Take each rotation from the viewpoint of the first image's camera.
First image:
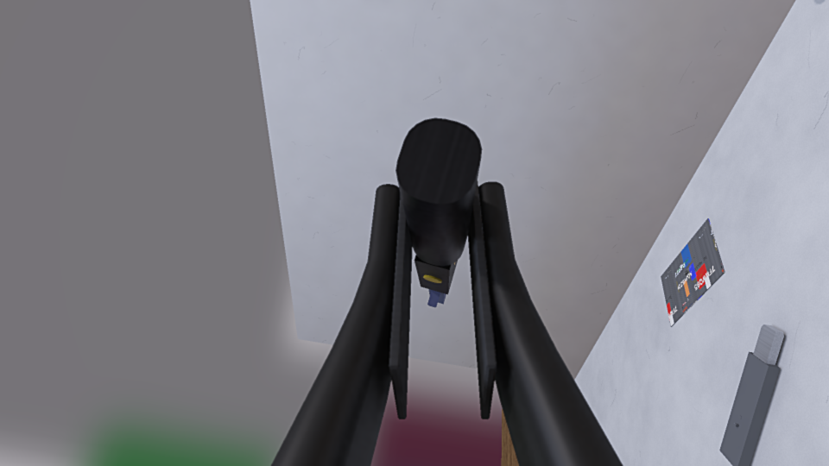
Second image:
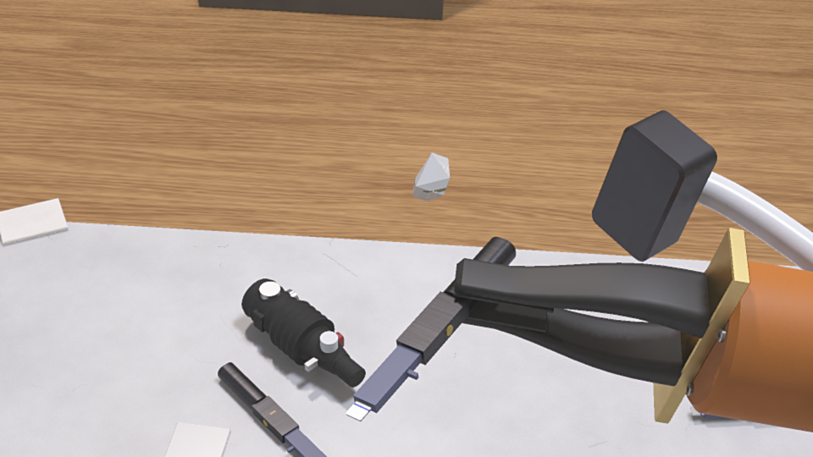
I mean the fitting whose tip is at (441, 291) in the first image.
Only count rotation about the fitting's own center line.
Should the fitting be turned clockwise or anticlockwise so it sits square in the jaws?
anticlockwise
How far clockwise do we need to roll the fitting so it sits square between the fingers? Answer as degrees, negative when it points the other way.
-17
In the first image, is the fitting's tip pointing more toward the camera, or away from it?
away
